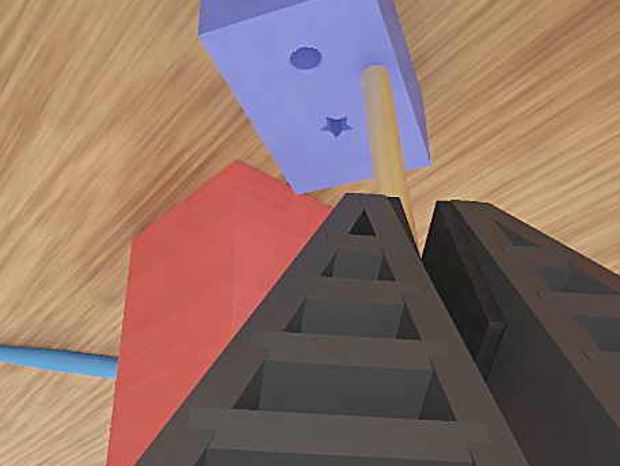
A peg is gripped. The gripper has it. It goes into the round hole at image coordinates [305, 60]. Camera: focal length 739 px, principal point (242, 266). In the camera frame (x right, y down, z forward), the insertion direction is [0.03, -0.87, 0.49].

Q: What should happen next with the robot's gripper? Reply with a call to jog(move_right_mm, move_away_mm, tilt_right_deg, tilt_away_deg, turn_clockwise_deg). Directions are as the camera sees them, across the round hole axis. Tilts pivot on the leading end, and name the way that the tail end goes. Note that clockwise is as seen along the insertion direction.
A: jog(-9.6, -2.7, -3, 3, 0)
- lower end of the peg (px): (374, 75)
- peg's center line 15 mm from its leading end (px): (387, 155)
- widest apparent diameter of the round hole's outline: 31 px
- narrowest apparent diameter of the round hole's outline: 23 px
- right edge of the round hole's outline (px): (321, 59)
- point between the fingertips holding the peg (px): (403, 255)
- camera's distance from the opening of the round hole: 10.9 cm
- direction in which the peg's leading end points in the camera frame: [-0.01, -0.84, 0.55]
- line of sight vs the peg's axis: 43.4°
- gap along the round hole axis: 1 mm
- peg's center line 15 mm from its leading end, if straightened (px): (381, 160)
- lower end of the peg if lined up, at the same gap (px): (305, 68)
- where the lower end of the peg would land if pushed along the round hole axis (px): (374, 68)
